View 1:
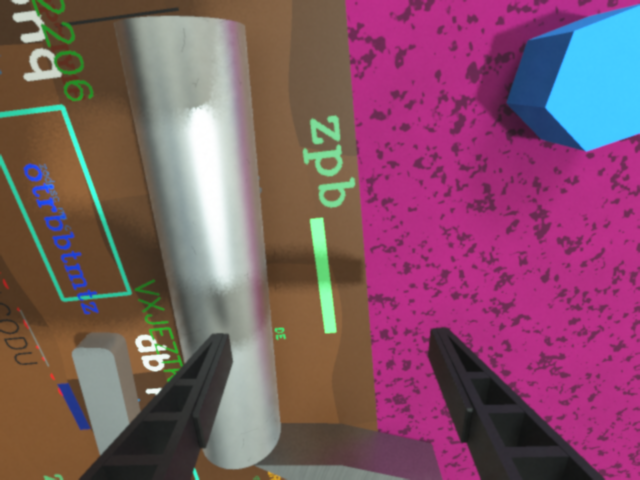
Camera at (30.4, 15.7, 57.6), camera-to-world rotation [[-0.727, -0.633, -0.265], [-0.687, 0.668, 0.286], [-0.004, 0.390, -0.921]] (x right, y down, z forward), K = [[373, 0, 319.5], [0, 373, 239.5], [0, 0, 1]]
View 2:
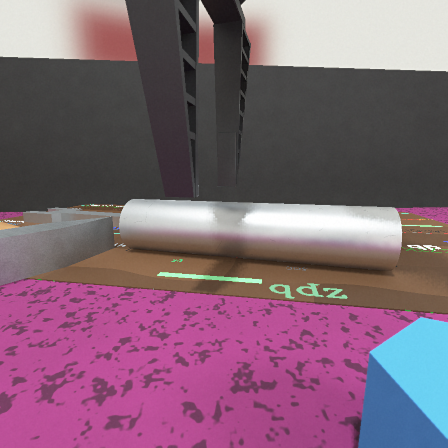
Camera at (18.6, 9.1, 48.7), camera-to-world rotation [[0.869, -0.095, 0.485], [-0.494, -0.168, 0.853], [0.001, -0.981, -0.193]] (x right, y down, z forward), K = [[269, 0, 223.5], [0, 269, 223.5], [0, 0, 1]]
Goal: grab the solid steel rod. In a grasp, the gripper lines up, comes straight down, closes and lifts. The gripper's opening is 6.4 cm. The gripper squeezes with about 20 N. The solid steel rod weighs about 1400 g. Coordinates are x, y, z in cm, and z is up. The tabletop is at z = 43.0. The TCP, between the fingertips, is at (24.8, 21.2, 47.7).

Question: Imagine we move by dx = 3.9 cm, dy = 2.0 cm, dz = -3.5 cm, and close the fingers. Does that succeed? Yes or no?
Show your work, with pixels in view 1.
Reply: Open fingertips: (141, 265) and (301, 261)
Their height above the table: 1.3 cm
Way in: clear.
The fingers overlap it by 2.4 cm from their tips.
Width at the pads: 3.6 cm
Once gripped, the pads press on it head-on.
Weight: about 1400 g
Center of mass: (218, 275), 0.3 cm horizontally from the middle of where it's gripped
The pads can hold that.
Answer: Yes

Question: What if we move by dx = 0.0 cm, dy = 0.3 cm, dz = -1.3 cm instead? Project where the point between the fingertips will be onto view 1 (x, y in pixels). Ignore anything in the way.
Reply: (322, 326)

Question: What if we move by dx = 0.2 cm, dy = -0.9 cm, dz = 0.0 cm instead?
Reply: (344, 323)
